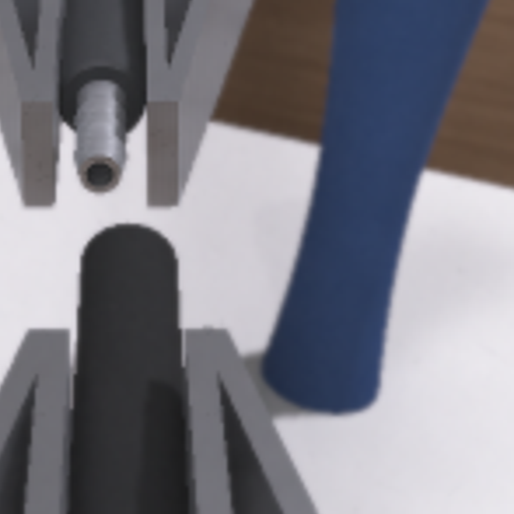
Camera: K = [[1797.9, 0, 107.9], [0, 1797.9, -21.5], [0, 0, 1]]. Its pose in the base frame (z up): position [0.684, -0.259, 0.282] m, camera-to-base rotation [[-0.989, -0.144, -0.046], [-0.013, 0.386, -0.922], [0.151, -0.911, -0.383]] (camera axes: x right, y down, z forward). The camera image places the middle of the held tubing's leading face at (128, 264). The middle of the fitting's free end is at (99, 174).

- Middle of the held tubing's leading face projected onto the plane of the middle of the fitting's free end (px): (128, 156)
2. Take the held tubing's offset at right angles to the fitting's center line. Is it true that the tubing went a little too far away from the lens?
No
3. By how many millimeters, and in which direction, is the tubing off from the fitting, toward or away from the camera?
2 mm toward the camera
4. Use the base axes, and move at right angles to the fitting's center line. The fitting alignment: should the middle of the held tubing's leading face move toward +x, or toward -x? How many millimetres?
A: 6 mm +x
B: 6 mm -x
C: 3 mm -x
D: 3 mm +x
D
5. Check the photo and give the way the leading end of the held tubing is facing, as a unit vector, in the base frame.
[0.00, -1.00, -0.01]
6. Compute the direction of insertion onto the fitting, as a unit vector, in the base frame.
[0.00, -1.00, -0.04]
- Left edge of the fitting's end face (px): (78, 174)
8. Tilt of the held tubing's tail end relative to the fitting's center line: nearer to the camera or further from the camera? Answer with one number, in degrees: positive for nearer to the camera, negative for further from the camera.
-1
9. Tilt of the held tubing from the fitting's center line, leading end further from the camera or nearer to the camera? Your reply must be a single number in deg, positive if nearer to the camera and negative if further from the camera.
1
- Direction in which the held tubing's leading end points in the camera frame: [0.01, -0.37, 0.93]
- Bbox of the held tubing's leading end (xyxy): [80, 221, 177, 306]
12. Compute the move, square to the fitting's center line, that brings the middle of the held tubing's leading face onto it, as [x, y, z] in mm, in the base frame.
[2.6, 0.1, -2.6]
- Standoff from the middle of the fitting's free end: 23 mm
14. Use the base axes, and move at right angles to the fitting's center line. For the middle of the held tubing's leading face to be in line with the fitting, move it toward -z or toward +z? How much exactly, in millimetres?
-z, 3 mm
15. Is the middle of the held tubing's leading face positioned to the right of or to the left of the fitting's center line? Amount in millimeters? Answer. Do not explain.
Right, 3 mm
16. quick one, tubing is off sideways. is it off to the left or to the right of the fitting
to the right
